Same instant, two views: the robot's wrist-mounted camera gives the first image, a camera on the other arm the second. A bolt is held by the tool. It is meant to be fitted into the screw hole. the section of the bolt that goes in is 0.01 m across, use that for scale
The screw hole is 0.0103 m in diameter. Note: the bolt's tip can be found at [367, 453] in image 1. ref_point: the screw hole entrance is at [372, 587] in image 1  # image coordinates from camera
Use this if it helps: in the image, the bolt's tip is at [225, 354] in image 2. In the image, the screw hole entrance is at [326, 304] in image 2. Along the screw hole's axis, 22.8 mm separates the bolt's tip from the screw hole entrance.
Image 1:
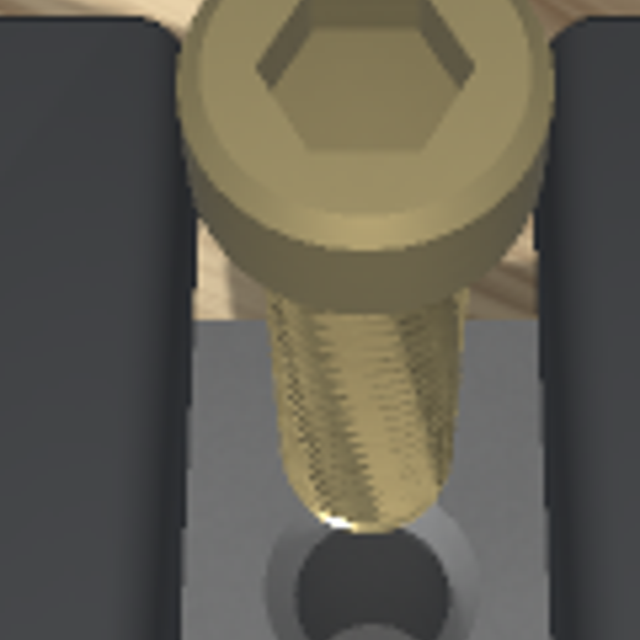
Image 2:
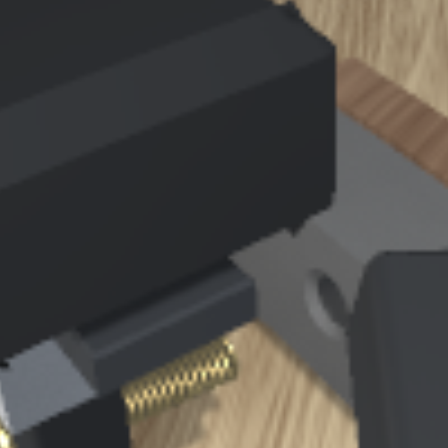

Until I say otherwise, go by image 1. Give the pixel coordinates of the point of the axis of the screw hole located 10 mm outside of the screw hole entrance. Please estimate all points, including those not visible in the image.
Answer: [372, 539]
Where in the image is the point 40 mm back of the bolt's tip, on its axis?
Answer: [365, 125]
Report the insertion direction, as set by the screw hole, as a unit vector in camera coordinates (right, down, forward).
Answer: [0.00, 0.48, 0.88]
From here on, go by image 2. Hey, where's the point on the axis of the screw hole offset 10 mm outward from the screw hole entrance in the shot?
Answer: [282, 323]
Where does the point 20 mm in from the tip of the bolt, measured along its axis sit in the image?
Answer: [128, 397]
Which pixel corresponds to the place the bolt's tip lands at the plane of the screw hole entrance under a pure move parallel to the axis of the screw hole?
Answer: [326, 308]
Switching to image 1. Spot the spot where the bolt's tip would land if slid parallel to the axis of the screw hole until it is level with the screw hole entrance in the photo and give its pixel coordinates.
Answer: [368, 573]
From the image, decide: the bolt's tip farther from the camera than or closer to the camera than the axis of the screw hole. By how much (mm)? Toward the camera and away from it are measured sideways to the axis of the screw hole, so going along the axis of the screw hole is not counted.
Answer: Farther, 0.9 mm
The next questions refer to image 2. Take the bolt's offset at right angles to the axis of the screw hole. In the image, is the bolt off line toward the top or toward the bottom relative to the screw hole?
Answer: Toward the bottom
